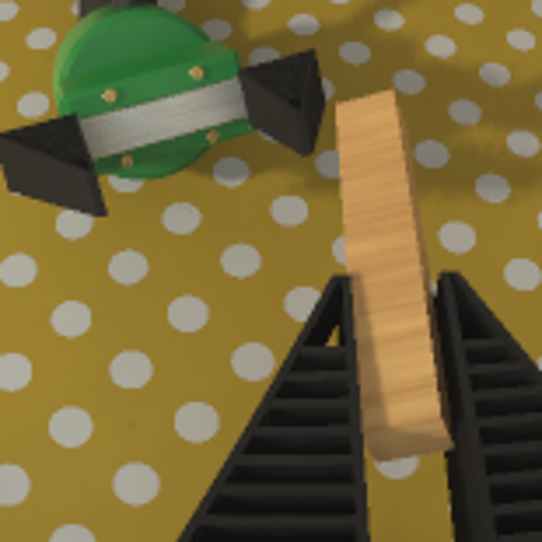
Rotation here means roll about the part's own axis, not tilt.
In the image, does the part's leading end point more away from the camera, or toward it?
away
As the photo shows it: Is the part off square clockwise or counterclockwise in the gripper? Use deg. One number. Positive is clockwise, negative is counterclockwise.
-19
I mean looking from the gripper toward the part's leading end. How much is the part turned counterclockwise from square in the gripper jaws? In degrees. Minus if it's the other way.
+19
